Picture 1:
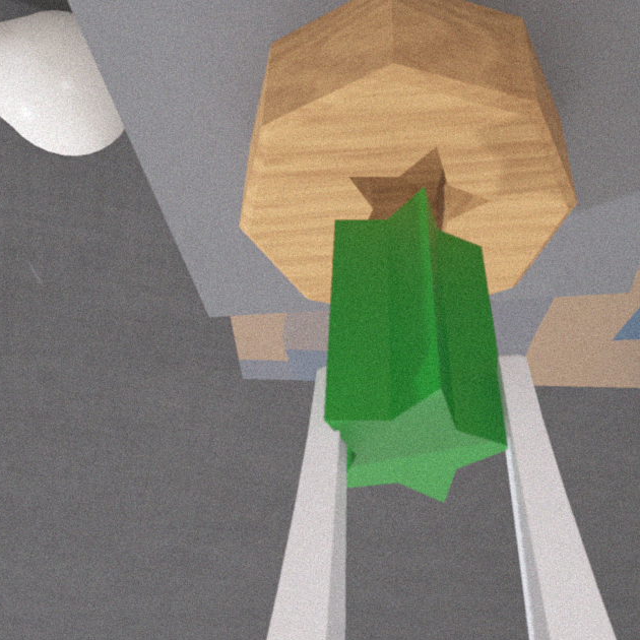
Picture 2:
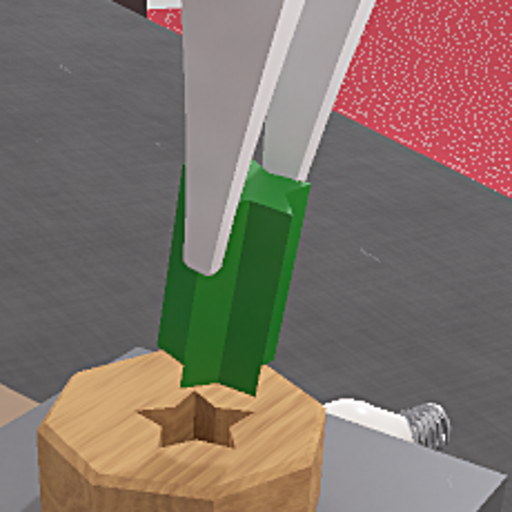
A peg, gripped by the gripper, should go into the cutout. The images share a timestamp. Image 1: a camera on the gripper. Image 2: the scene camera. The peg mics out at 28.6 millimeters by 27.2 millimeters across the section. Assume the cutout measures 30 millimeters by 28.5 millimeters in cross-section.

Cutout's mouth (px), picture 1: (414, 206)
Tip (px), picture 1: (402, 252)
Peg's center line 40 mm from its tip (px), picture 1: (409, 412)
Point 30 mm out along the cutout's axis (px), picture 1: (418, 320)
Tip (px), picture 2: (216, 363)
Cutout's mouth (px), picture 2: (195, 421)
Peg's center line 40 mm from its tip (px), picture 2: (243, 214)
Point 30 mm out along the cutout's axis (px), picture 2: (197, 311)
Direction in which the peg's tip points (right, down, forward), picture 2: [-0.21, 0.79, 0.57]
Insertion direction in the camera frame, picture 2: [-0.08, 0.86, 0.51]
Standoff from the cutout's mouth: 16 mm
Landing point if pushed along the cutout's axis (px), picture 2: (215, 422)
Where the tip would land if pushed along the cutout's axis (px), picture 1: (401, 192)
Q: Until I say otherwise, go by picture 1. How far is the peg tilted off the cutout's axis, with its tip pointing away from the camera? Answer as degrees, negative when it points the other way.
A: 9
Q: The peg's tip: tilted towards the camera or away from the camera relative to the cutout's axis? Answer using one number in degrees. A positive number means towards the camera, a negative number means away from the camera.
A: -9
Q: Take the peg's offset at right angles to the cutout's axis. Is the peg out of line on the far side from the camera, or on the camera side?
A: On the camera side, 4 mm.
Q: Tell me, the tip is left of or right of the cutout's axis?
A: Left
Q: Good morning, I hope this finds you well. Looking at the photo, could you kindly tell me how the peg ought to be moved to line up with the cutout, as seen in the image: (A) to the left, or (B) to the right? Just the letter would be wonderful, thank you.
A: B
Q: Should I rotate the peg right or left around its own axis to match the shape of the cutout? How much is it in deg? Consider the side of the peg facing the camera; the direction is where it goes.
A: 0 degrees
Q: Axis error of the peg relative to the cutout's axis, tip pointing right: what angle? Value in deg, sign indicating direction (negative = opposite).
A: -1
